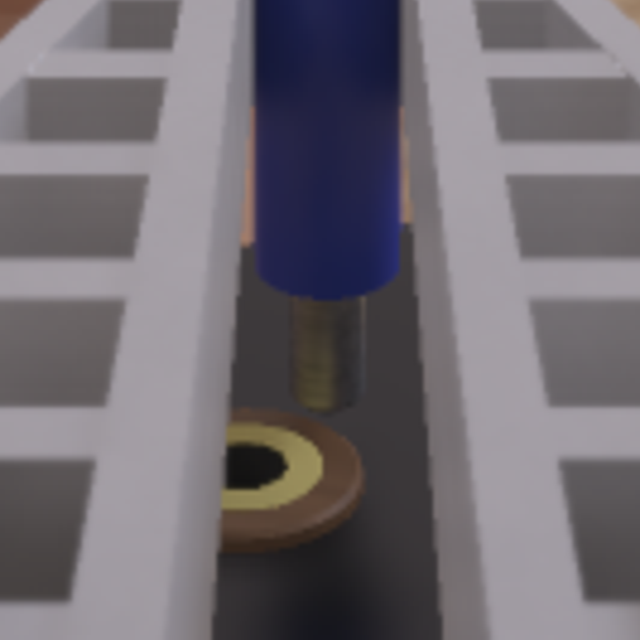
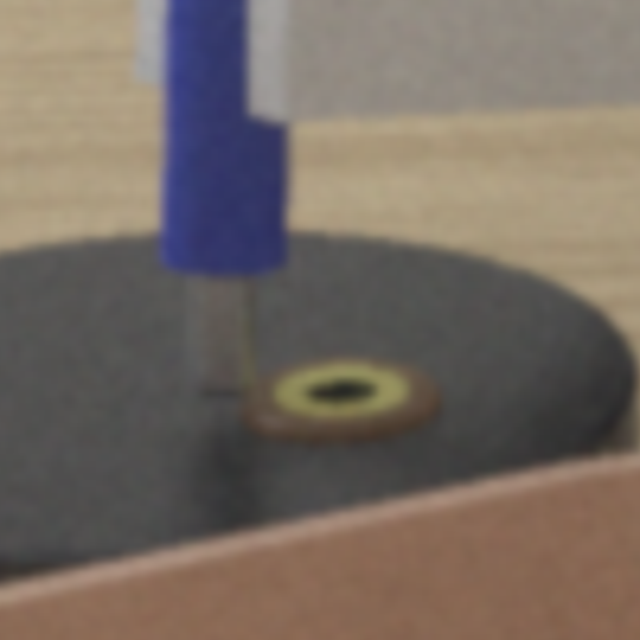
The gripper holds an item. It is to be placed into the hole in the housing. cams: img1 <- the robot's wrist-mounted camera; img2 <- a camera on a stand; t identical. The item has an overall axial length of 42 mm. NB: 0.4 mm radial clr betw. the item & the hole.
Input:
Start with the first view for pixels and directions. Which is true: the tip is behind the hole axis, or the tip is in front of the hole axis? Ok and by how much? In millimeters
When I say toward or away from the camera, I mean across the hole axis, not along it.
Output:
Behind, 7.7 mm
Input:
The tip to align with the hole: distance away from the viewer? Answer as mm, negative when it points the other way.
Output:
-7.7
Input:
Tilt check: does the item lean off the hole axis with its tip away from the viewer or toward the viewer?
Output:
Away
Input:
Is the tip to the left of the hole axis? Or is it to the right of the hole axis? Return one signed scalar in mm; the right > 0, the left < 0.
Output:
6.0
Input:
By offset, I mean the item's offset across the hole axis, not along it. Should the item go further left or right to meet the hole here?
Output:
left
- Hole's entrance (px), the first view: [242, 466]
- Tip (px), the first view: [327, 398]
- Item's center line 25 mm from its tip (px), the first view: [327, 77]
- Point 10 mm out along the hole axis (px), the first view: [241, 329]
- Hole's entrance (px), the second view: [341, 391]
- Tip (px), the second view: [220, 390]
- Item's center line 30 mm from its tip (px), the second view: [229, 29]
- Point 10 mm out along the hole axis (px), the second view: [336, 275]
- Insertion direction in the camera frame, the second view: [0.03, 0.97, 0.24]
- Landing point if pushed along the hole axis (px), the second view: [221, 399]
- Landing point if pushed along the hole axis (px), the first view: [327, 408]
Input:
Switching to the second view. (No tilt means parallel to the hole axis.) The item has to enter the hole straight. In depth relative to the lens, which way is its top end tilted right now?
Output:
Away from the lens
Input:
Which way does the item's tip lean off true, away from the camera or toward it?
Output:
Toward
